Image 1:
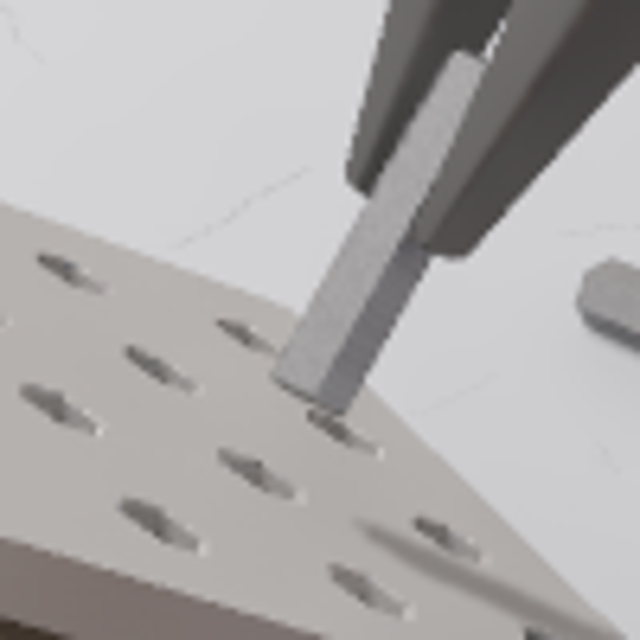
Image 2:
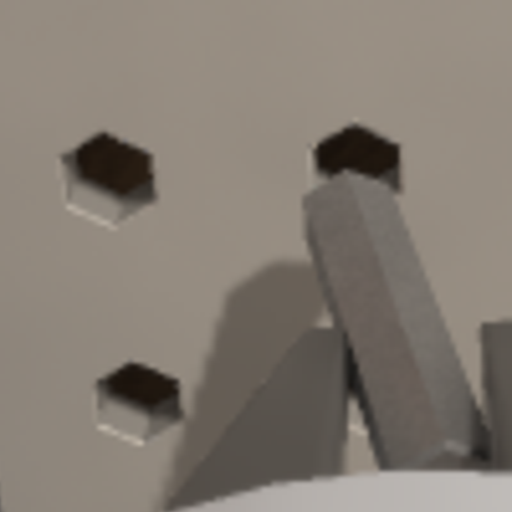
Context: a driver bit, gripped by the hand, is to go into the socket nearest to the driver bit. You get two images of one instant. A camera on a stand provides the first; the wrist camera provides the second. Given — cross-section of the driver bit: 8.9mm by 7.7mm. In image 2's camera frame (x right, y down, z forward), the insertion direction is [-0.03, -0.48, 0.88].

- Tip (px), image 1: [304, 399]
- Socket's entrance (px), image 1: [262, 476]
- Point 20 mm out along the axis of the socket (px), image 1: [360, 297]
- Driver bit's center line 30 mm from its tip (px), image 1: [456, 126]
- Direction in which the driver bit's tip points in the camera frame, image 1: [-0.49, 0.87, -0.07]
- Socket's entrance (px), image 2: [356, 171]
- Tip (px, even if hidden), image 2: [346, 208]
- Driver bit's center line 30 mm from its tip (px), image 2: [425, 430]
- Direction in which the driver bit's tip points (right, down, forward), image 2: [-0.25, -0.60, 0.76]
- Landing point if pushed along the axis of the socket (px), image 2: [348, 167]
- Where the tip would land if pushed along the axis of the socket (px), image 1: [261, 478]
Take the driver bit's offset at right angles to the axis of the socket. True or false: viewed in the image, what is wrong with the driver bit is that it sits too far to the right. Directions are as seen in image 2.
False
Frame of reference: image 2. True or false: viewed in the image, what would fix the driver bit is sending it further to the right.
True
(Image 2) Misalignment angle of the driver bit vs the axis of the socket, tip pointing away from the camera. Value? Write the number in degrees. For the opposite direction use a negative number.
-8
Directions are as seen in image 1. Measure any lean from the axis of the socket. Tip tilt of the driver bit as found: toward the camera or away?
As found, the tip is tilted 15° toward the camera.
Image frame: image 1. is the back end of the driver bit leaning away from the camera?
yes
